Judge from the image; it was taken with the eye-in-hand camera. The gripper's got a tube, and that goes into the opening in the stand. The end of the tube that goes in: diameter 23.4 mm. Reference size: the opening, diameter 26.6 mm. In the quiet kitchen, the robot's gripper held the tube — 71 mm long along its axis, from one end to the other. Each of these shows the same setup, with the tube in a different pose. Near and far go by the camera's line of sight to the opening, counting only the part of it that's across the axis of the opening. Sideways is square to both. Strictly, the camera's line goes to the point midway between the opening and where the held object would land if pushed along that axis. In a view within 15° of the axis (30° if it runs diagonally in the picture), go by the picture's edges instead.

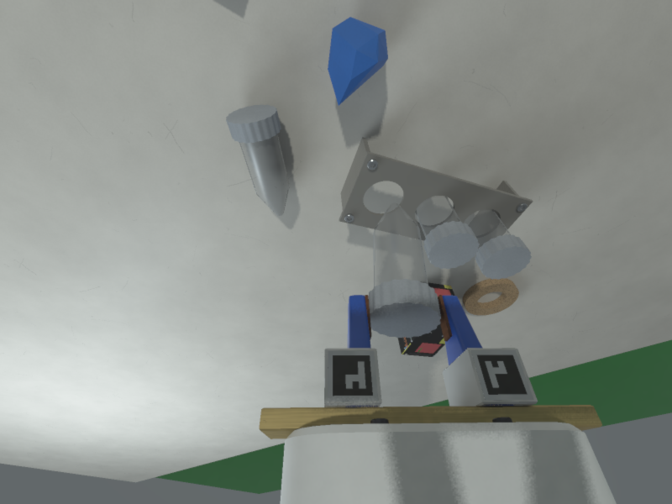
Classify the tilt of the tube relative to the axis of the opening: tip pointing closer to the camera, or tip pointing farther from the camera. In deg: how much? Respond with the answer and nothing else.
closer, 2.6°

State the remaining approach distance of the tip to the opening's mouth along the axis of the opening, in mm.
27.1 mm

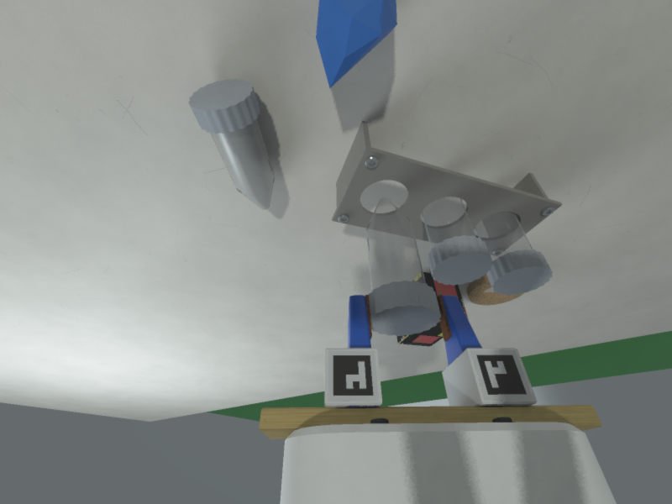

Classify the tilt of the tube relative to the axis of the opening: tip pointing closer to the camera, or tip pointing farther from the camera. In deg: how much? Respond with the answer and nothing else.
0.0°

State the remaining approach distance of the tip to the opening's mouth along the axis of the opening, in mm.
1.5 mm

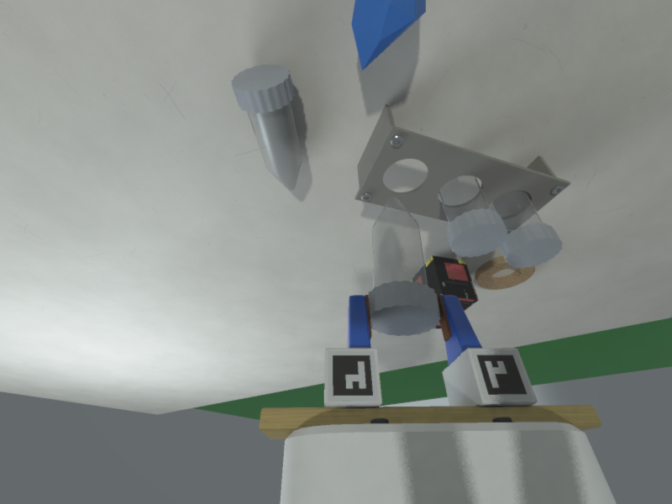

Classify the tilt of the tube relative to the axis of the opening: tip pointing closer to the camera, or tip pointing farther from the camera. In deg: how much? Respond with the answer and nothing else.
farther, 1.3°

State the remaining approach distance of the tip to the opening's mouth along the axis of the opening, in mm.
20.8 mm

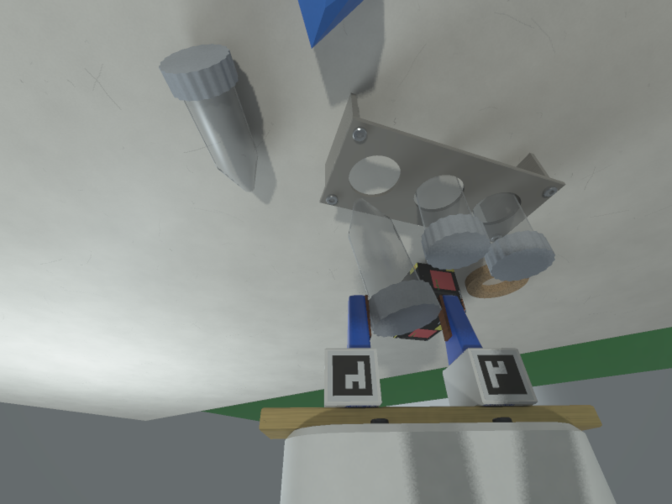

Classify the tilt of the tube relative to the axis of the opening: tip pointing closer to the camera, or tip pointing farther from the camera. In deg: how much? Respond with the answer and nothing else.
closer, 2.7°

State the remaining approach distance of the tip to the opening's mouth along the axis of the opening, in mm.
3.4 mm

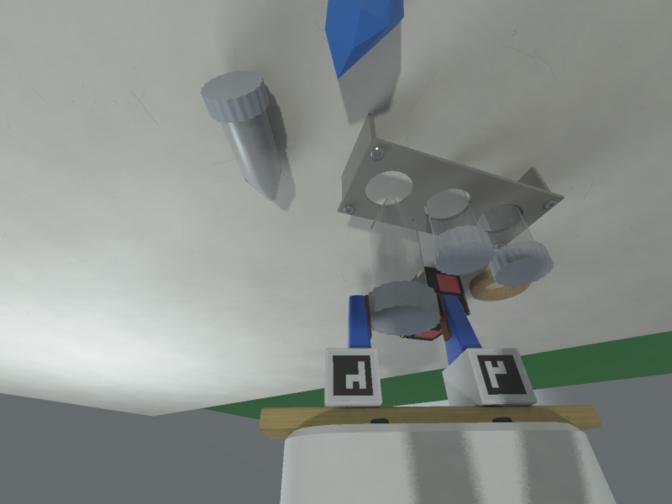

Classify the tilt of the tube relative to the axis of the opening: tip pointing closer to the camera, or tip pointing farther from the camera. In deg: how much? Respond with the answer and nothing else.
farther, 0.5°

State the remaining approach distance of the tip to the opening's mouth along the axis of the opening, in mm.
8.0 mm
